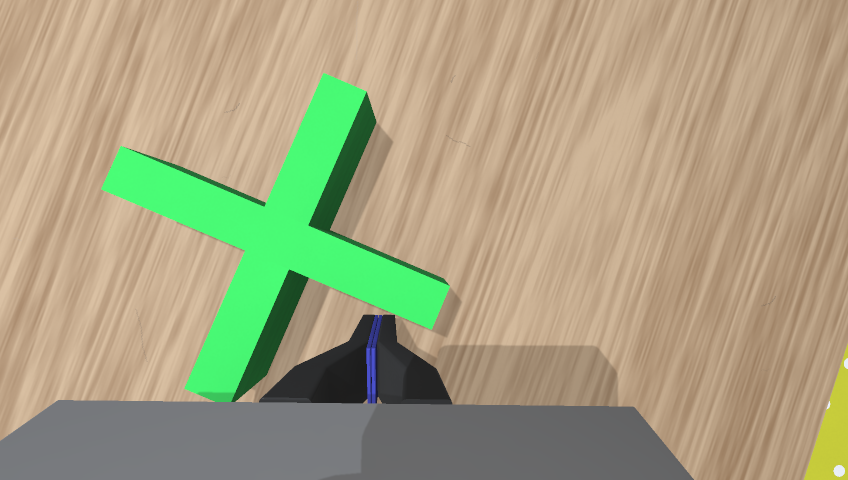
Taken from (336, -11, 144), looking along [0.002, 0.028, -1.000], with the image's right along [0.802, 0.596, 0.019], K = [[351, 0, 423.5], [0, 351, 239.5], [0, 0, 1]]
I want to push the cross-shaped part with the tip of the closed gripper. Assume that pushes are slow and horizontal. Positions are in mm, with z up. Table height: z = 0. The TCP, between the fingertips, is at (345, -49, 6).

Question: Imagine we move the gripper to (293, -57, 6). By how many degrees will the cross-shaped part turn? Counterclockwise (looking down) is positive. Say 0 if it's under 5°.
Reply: -23

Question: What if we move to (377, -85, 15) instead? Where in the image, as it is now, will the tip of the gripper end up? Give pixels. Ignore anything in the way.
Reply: (385, 479)

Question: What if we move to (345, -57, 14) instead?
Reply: (363, 364)
